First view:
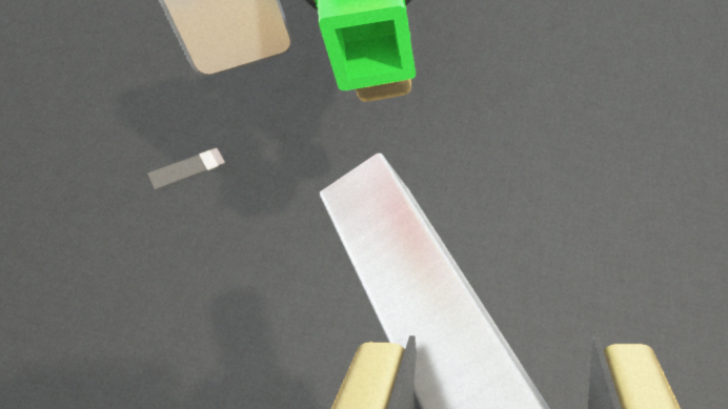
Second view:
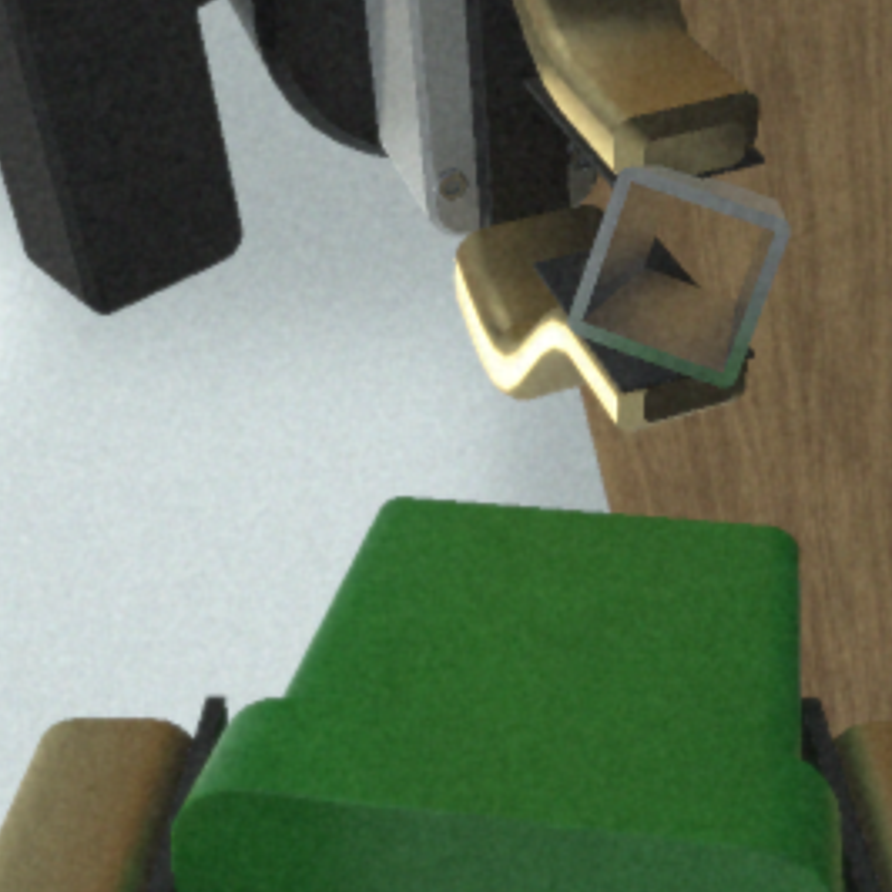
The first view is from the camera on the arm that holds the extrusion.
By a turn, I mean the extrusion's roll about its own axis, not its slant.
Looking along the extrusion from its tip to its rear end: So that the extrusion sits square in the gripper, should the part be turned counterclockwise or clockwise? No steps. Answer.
counterclockwise

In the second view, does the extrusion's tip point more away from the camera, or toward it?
toward
